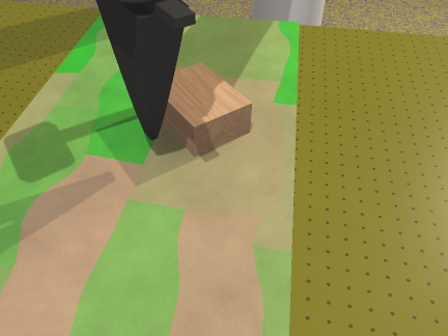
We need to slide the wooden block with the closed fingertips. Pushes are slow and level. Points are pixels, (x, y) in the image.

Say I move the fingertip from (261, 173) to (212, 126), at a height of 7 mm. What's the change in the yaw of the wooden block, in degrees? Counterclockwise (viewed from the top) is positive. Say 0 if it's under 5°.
0
